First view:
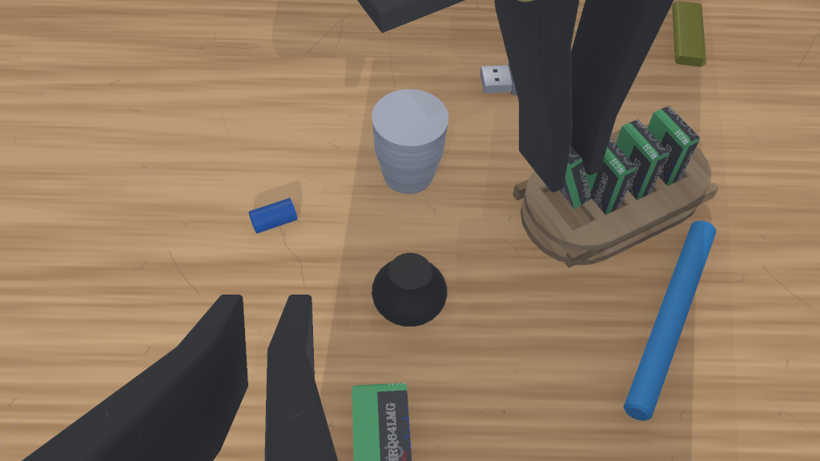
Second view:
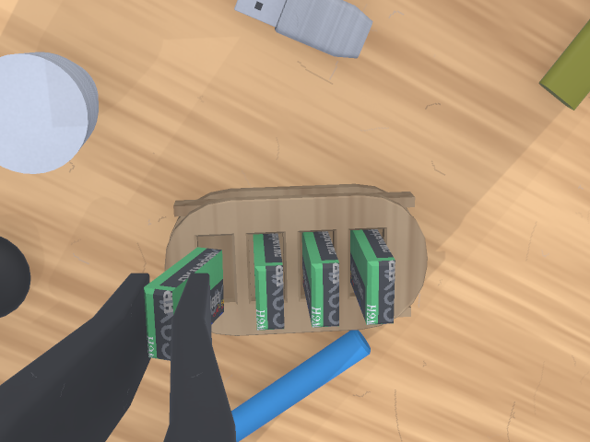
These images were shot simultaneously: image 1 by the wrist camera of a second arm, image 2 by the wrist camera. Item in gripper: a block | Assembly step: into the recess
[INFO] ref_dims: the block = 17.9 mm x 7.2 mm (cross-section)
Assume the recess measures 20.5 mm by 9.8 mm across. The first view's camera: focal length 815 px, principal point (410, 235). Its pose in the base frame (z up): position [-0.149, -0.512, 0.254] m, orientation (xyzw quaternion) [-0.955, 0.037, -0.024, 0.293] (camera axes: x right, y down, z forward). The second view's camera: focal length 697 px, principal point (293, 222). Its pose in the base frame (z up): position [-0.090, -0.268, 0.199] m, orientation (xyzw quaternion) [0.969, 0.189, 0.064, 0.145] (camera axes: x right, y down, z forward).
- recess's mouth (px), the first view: (568, 203)
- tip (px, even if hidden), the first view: (569, 187)
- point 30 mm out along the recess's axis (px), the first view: (584, 150)
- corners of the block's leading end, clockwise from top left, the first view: (551, 176), (563, 168), (587, 199), (575, 207)
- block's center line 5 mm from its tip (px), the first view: (567, 181)
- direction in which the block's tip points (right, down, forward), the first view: [0.30, 0.40, 0.87]
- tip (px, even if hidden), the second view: (212, 278)
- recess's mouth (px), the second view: (216, 270)
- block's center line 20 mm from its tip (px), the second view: (179, 307)
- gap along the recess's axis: 8.6 mm
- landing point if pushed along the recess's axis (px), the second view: (213, 266)
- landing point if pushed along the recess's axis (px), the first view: (565, 201)
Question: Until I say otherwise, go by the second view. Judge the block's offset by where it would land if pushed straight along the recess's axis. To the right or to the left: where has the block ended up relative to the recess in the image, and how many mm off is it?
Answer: To the left, 0.9 mm
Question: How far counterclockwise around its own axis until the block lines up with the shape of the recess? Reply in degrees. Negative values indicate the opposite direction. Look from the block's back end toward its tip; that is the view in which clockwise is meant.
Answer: 1
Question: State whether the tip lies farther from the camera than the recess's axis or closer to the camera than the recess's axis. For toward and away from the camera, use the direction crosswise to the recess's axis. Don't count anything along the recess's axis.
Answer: closer
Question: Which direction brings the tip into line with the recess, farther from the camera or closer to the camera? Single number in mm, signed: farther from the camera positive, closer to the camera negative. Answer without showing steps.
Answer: 1.1
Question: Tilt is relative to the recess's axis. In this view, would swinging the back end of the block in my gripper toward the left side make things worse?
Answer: Yes
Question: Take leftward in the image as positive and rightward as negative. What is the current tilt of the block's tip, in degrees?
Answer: -21°
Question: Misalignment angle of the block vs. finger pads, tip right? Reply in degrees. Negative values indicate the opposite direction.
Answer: 17
